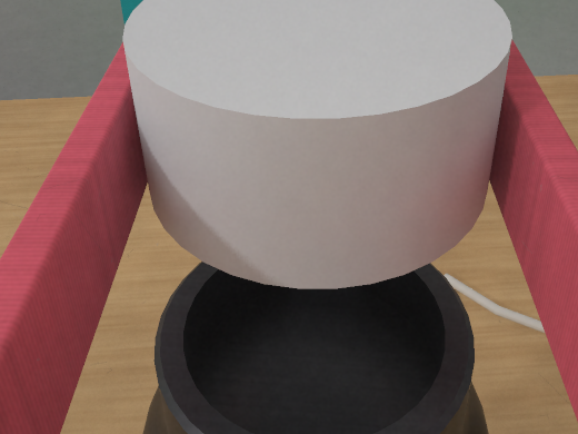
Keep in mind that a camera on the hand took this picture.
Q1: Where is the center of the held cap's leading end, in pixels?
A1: (318, 165)
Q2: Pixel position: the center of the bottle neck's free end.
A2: (314, 322)
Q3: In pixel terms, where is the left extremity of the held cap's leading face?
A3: (153, 166)
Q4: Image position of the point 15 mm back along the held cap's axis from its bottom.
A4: (317, 90)
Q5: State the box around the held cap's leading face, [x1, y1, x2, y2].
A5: [150, 83, 487, 290]
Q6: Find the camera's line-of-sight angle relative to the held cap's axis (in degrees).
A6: 53
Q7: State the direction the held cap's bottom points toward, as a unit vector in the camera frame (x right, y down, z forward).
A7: [0.01, 0.85, 0.53]
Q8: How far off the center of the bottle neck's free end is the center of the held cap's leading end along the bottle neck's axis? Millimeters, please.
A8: 20.8 mm
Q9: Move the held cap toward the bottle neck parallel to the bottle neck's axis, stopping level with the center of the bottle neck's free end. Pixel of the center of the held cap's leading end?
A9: (318, 255)
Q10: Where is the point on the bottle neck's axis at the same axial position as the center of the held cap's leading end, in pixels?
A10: (313, 227)
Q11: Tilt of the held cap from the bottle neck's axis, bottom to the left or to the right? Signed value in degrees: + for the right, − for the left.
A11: 0
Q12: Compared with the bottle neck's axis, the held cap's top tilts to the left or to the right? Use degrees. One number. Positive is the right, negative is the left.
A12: 0
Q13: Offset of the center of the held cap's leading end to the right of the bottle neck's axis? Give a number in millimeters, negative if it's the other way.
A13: +0.9
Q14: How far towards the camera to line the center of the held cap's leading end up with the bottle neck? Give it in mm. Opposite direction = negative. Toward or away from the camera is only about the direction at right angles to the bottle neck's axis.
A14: +16.1
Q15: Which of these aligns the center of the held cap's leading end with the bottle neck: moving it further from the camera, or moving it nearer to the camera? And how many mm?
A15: 16.1 mm nearer
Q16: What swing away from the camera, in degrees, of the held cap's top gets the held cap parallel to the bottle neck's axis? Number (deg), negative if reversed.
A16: +1
